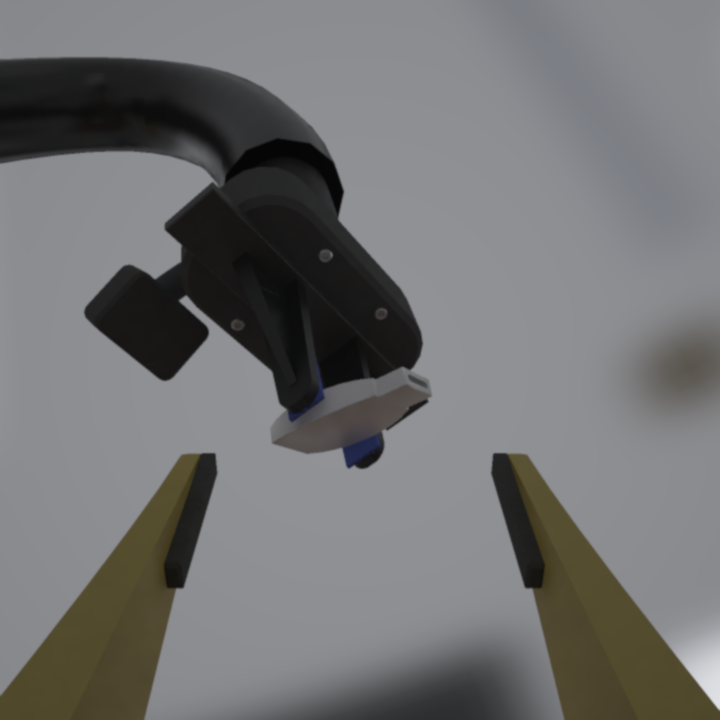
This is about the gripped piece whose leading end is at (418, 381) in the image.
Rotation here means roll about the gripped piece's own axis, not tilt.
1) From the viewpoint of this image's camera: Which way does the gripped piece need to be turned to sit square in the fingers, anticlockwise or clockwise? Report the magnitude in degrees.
clockwise, 19.8°
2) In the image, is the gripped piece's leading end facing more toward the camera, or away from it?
toward
